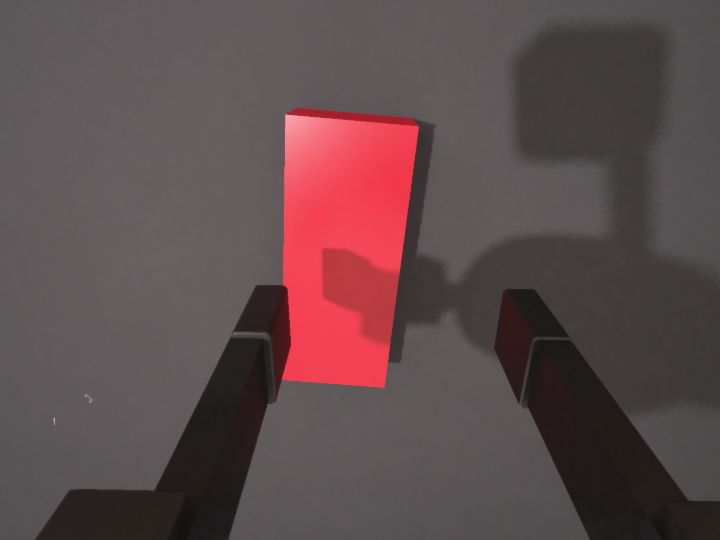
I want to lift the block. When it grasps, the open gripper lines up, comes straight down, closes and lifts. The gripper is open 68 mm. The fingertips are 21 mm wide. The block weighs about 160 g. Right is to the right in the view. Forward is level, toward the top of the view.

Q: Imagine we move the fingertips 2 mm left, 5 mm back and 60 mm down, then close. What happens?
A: A finger hits the block on the way in.

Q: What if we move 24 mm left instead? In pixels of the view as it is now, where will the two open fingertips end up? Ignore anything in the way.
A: (216, 316) and (423, 319)

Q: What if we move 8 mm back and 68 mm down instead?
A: (313, 258) and (457, 260)

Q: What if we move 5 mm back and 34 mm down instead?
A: (302, 283) and (473, 286)

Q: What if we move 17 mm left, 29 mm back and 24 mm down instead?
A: (261, 348) and (430, 351)

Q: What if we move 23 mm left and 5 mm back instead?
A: (221, 328) and (426, 332)

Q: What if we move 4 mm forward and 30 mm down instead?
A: (301, 268) and (478, 270)

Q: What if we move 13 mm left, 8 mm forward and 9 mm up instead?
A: (241, 309) and (465, 312)

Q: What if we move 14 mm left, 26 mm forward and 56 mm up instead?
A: (161, 347) and (517, 352)
